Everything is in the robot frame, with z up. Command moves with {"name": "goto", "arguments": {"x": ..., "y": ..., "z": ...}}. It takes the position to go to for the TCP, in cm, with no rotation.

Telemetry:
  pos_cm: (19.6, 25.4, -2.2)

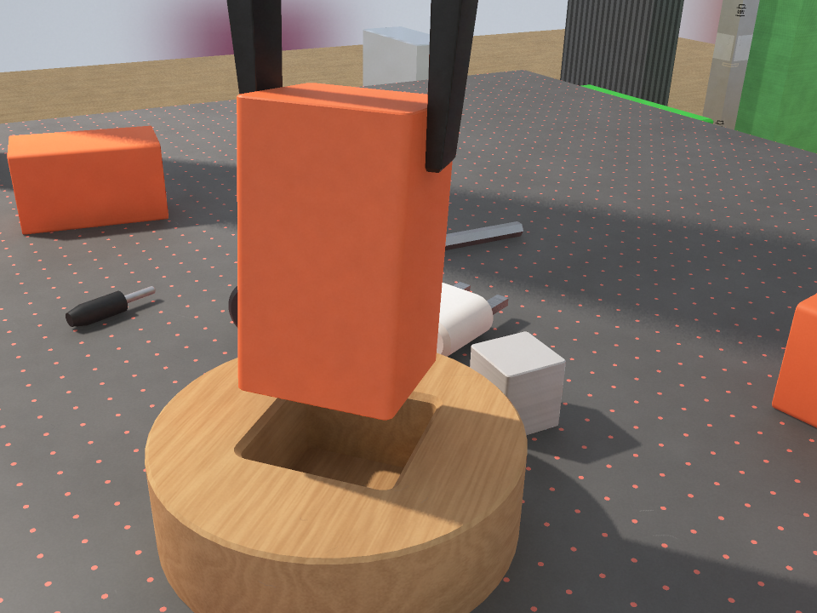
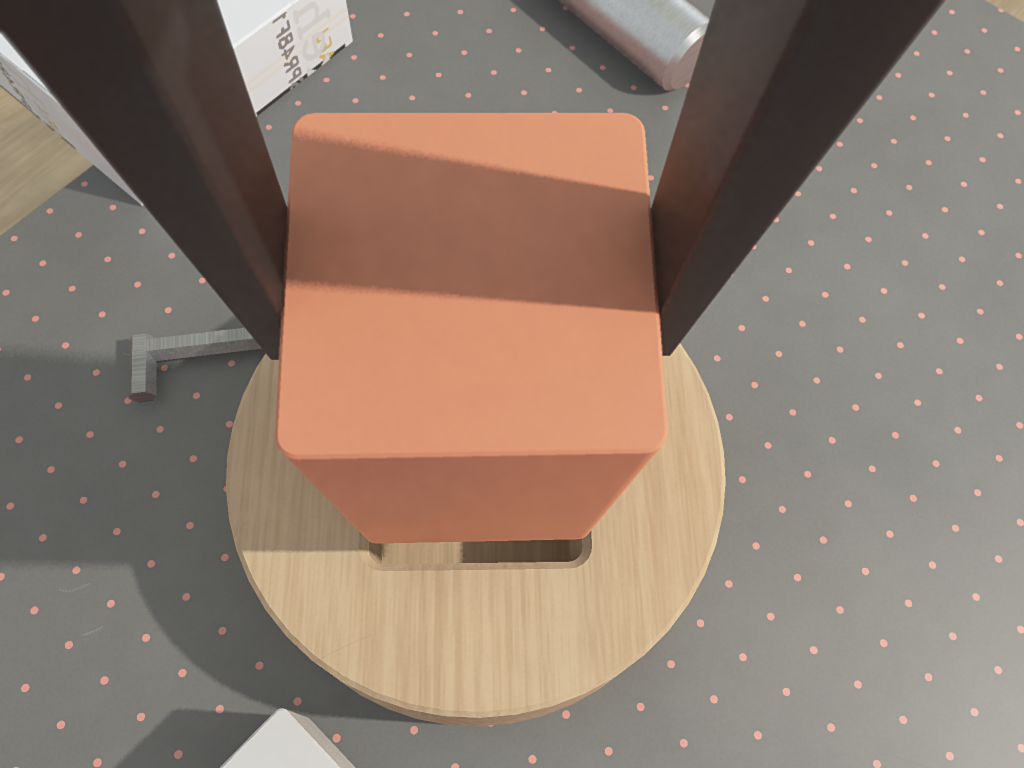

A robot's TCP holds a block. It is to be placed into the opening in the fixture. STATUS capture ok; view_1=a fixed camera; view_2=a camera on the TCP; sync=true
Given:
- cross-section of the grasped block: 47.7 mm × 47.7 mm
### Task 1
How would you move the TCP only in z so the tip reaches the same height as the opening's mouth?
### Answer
{"name": "goto", "arguments": {"x": 19.6, "y": 25.4, "z": -4.1}}
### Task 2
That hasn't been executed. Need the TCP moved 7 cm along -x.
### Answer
{"name": "goto", "arguments": {"x": 12.6, "y": 25.4, "z": -2.2}}
